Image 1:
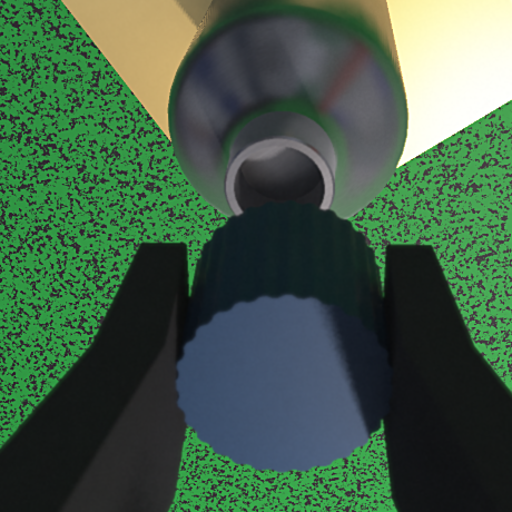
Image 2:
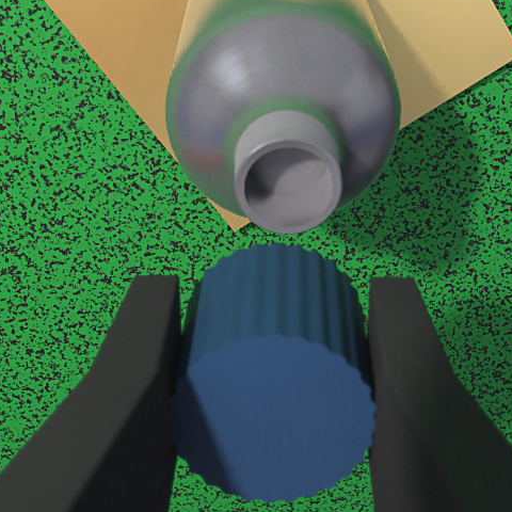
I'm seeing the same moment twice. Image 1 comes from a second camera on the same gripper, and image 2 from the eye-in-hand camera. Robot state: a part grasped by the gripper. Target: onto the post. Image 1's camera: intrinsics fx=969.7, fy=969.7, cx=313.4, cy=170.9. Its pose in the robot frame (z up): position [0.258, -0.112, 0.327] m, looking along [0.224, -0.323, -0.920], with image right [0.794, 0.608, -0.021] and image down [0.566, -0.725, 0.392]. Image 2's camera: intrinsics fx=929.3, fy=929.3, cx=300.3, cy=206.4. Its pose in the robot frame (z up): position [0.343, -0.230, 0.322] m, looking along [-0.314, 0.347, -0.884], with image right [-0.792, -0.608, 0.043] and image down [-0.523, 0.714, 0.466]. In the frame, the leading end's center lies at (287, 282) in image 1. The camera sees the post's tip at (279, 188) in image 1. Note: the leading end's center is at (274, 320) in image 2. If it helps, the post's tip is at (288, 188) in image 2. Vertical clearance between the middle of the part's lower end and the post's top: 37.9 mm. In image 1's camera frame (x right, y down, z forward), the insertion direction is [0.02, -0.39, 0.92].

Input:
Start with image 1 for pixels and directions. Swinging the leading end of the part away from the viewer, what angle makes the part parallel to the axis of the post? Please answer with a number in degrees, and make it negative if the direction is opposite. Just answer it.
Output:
2
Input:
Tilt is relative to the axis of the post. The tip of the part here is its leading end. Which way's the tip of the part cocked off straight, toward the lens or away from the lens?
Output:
Toward
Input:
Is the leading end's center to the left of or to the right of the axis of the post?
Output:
right
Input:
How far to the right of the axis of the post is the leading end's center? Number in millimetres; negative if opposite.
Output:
3
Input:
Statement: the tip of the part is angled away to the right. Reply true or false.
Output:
false
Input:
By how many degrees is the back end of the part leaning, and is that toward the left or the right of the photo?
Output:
2°, toward the right.
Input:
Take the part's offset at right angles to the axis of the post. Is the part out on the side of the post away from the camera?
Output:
No
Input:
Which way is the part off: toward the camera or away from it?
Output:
Toward the camera, 3 mm.
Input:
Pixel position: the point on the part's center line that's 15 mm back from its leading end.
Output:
(285, 346)
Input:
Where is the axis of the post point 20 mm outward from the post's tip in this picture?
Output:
(272, 240)
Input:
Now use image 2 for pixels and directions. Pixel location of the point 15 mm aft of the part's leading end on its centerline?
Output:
(273, 382)
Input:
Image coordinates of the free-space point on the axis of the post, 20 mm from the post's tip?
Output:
(292, 243)
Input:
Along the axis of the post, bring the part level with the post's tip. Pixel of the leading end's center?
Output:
(271, 201)
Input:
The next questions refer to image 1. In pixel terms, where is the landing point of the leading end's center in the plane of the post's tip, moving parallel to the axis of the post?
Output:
(297, 175)
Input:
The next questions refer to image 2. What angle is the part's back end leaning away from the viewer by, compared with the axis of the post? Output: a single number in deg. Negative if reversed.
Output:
-2
